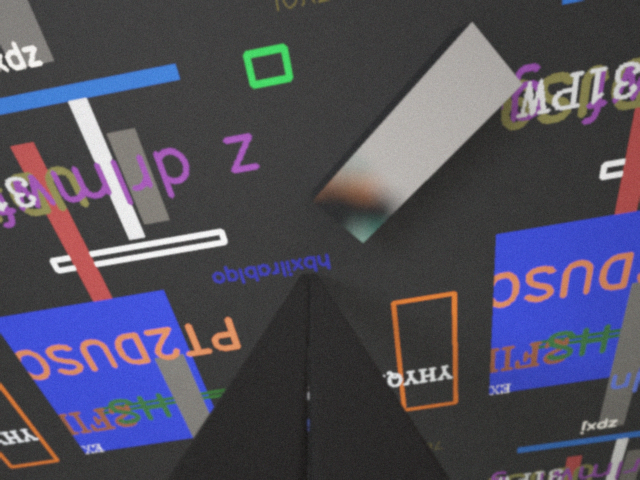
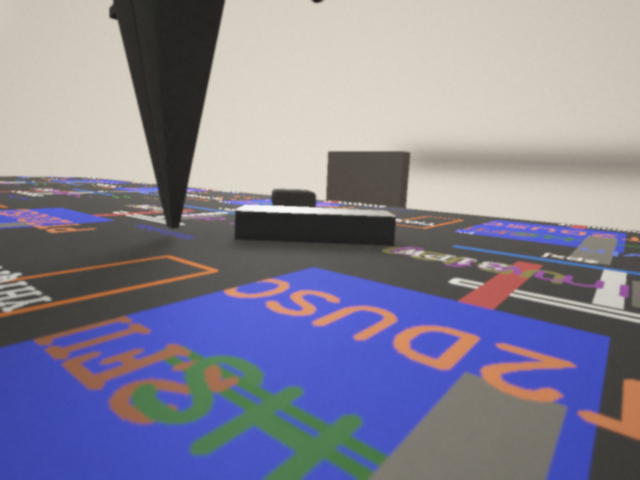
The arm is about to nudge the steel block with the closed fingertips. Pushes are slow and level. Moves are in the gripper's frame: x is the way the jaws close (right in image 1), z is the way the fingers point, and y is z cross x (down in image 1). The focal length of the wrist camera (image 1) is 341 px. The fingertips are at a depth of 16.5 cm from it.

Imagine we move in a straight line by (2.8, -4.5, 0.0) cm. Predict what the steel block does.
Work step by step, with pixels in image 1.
The push goes from (309, 276) to (373, 185).
In image 1, it goes mostly up.
The center of mass is at (405, 143).
The push's line passes through the center of mass.
Pushing up, through the center of mass, slides it with almost no turn.
Answer: It slides along with almost no turn.
